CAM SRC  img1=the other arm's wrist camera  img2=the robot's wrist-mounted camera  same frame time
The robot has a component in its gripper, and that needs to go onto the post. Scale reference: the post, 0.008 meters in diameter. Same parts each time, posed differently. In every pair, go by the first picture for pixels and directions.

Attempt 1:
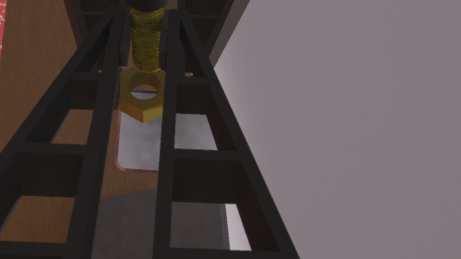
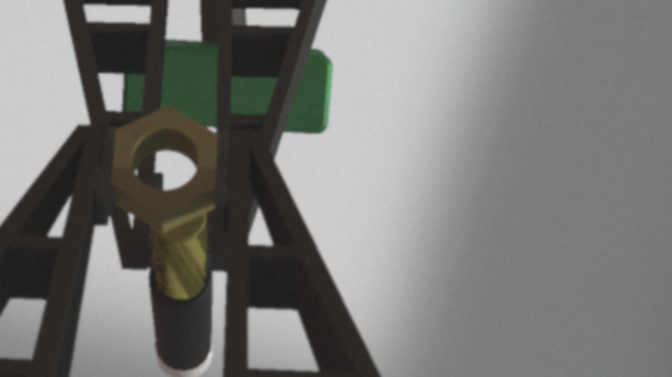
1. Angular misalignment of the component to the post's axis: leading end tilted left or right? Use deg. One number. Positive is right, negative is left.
0.0
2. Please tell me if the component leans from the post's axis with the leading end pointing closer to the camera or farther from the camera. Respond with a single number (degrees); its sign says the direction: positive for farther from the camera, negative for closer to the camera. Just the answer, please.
0.0
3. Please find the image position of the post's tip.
(148, 59)
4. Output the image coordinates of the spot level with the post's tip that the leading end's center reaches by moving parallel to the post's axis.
(143, 59)

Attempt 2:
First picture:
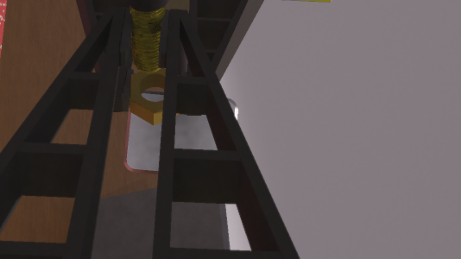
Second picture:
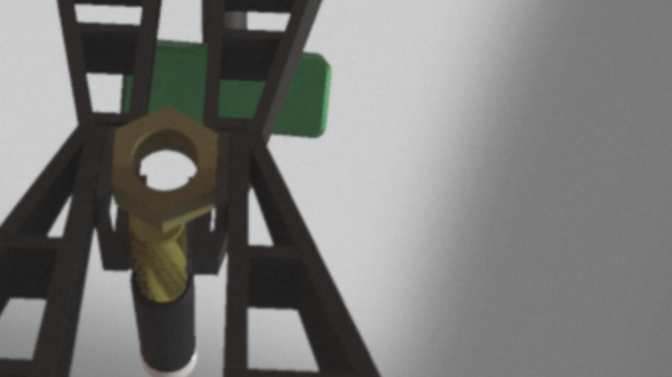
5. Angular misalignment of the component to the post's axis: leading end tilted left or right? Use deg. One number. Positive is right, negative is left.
0.0
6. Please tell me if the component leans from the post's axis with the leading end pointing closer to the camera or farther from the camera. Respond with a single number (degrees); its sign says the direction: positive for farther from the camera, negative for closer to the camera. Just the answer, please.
0.0
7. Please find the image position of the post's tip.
(148, 59)
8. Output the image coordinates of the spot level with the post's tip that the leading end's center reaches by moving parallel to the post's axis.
(155, 61)

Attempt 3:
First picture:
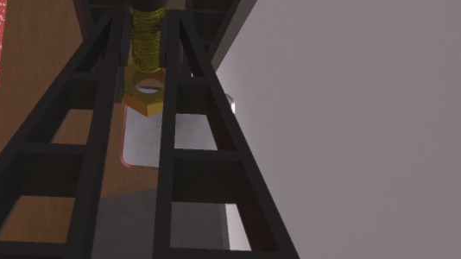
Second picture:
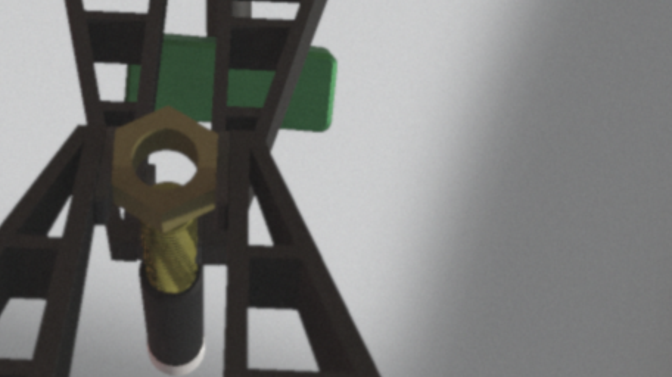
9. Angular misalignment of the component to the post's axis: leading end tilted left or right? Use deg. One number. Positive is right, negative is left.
-0.1
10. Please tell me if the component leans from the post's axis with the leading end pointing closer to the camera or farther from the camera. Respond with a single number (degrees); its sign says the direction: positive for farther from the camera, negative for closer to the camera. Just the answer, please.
0.1
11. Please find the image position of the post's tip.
(148, 59)
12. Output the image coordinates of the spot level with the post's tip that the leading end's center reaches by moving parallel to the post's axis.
(148, 60)

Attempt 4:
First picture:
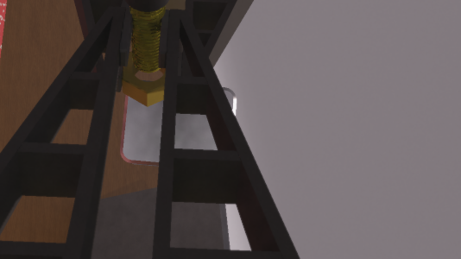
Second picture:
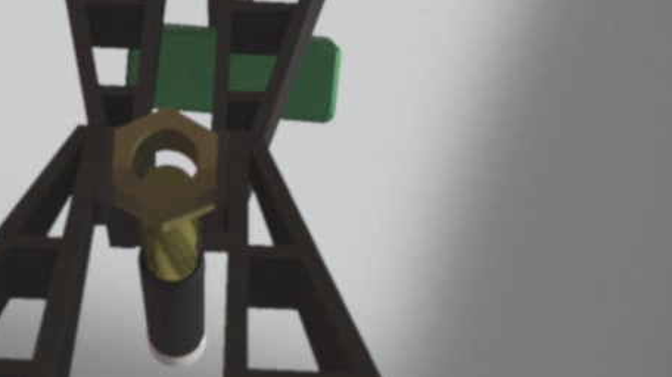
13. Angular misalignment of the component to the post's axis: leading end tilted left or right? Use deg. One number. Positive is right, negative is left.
-0.1
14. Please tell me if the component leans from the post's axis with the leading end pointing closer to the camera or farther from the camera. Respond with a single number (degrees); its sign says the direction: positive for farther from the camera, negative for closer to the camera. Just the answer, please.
0.0
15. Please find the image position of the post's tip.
(148, 59)
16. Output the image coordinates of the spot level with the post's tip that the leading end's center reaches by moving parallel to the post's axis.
(148, 59)
